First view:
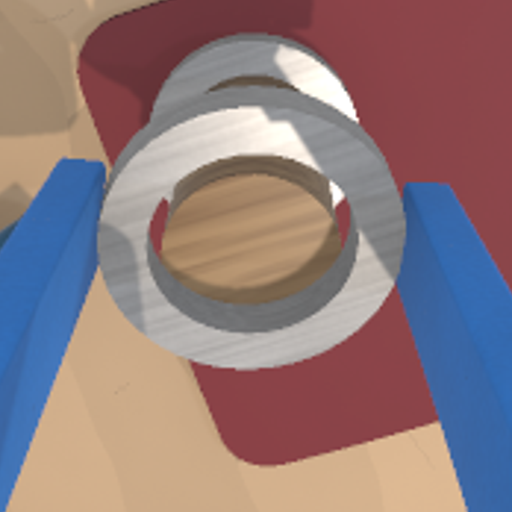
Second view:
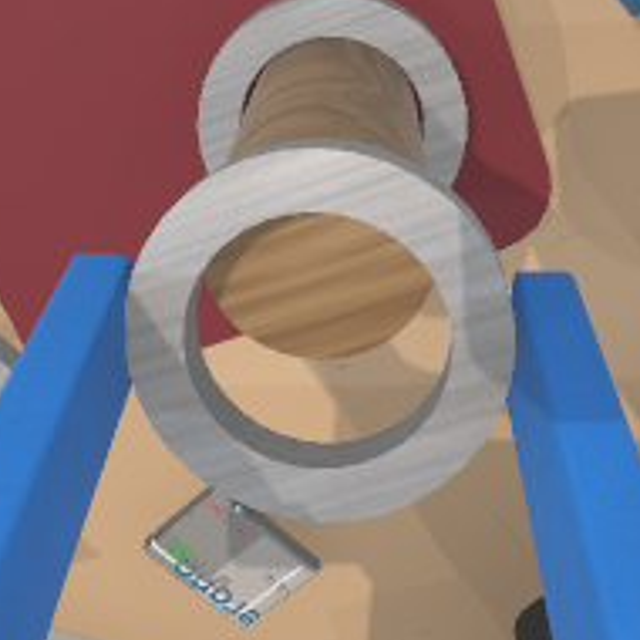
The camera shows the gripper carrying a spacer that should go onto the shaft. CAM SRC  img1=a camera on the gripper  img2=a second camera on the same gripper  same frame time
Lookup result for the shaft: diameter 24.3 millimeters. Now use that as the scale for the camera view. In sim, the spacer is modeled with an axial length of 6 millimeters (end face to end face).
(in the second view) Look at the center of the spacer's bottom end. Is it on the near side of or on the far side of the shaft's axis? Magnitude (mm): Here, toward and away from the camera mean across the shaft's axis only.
6.6 mm to the far side
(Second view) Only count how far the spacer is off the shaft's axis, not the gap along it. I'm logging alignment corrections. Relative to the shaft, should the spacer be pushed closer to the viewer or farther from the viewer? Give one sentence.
It should be pushed closer to the viewer.
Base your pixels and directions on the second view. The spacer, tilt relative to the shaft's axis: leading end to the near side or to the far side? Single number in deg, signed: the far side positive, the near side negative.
7
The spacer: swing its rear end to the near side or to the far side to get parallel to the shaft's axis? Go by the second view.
far side
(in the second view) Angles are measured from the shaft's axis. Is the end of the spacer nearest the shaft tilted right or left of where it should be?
right
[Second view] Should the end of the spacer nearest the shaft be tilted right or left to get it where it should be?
left
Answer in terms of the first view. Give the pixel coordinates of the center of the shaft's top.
[251, 259]
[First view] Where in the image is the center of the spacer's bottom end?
[249, 221]
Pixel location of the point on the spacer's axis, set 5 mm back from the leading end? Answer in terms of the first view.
[252, 242]
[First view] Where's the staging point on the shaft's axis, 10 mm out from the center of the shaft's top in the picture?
[250, 293]
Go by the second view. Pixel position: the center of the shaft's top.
[319, 252]
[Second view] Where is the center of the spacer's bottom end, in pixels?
[323, 324]
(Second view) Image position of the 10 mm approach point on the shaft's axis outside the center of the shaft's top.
[315, 292]
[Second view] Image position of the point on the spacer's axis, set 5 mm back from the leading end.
[317, 340]
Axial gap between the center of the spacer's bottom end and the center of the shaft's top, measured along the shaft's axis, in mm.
2.9 mm
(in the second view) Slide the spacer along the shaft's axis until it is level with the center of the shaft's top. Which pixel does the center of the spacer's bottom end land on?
[323, 312]
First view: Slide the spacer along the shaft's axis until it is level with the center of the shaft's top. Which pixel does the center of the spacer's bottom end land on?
[250, 213]
